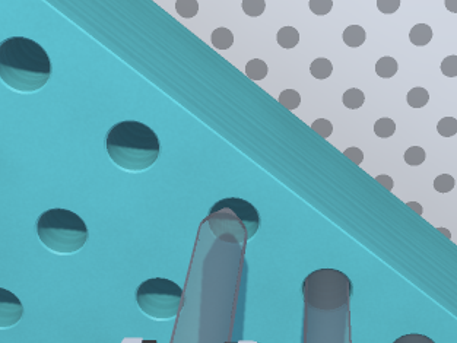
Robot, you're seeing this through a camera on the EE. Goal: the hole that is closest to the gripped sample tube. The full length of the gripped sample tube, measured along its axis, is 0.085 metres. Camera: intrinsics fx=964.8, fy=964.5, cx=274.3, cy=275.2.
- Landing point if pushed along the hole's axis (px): (229, 197)
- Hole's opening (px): (233, 222)
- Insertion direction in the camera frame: [0.04, -0.53, 0.85]
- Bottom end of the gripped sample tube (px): (226, 213)
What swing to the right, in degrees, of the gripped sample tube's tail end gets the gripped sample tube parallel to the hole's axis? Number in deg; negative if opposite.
1
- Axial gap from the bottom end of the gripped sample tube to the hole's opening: 7 mm
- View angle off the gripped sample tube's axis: 29°
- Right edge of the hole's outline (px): (258, 226)
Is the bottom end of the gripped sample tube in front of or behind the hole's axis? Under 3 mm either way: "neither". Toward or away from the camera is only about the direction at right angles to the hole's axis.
In front
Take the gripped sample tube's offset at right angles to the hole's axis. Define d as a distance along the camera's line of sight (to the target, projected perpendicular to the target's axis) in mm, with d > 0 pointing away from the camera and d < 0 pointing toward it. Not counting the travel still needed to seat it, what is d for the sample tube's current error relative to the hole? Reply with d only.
-6
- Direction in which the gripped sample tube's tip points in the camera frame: [0.05, -0.53, 0.85]
